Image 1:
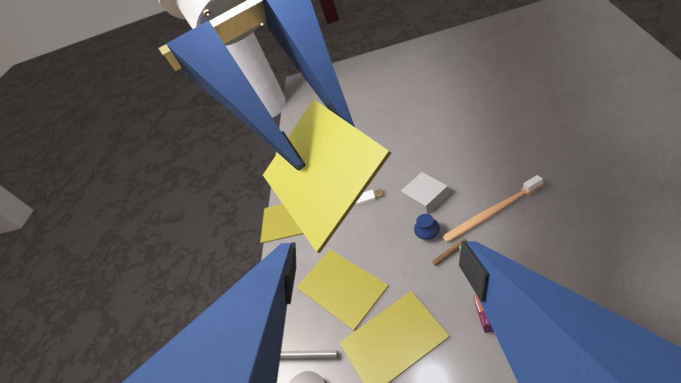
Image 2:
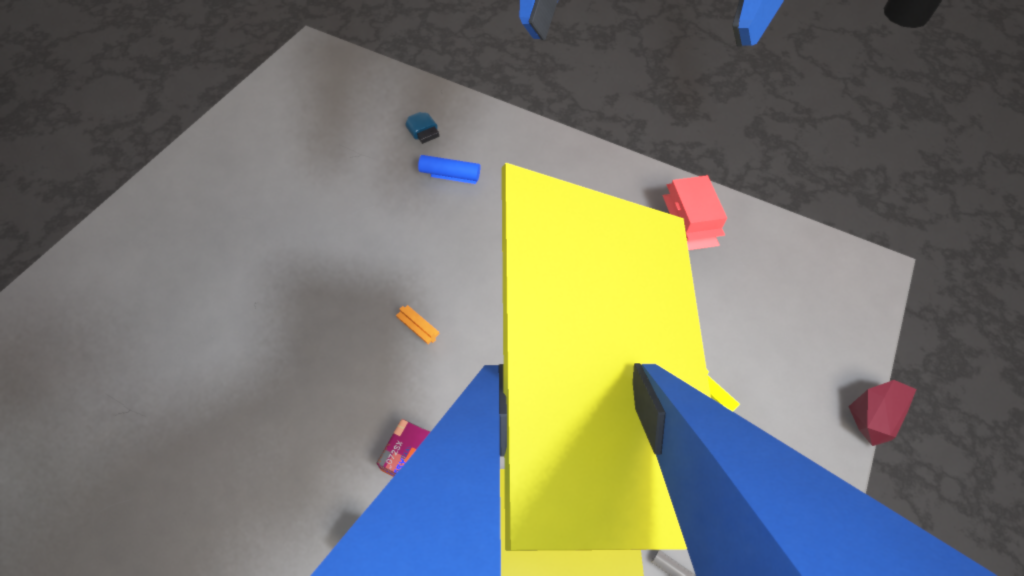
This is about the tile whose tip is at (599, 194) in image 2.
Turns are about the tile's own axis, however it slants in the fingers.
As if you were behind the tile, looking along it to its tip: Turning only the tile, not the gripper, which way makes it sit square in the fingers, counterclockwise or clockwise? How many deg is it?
Counterclockwise, 27°
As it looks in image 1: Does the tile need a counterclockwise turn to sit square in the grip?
No
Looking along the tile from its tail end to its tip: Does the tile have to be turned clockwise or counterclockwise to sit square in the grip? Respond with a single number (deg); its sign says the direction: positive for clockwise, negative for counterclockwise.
-27
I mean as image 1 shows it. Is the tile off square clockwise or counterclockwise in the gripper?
Counterclockwise
